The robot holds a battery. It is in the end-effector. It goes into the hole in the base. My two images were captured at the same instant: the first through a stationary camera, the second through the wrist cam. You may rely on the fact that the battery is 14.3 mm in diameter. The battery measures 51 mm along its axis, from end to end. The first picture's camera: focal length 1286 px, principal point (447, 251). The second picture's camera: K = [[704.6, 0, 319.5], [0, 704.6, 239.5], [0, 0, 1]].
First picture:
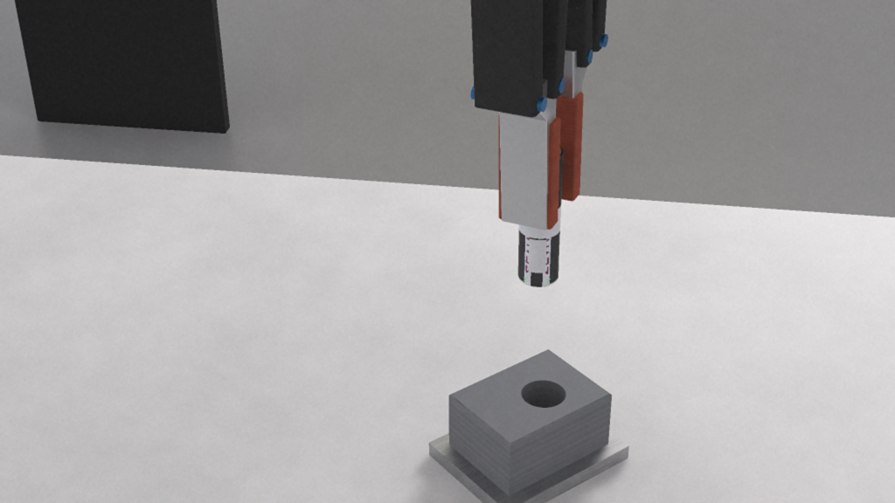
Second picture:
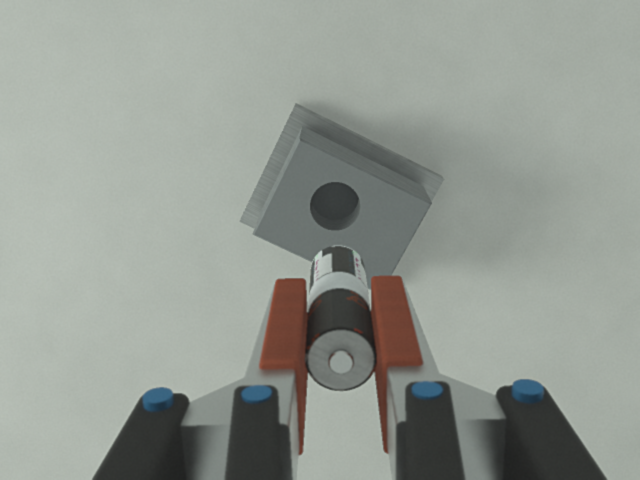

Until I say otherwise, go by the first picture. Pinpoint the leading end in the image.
(538, 276)
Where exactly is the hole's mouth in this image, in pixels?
(543, 393)
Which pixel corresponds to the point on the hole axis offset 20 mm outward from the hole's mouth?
(545, 350)
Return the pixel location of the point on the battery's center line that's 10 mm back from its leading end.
(538, 252)
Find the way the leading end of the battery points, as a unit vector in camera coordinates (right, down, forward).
[0.01, 0.85, 0.52]
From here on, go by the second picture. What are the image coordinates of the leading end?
(337, 270)
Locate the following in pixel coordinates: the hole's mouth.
(335, 206)
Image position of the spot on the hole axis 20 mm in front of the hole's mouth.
(335, 223)
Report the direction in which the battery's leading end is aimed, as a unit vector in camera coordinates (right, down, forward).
[0.01, -0.31, 0.95]
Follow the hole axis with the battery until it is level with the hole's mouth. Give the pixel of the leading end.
(336, 216)
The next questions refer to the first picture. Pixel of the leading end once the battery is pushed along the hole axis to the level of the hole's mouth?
(534, 391)
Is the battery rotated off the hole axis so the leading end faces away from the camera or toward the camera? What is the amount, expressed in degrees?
0°
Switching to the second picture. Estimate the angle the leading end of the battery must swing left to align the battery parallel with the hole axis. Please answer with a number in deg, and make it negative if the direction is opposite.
0
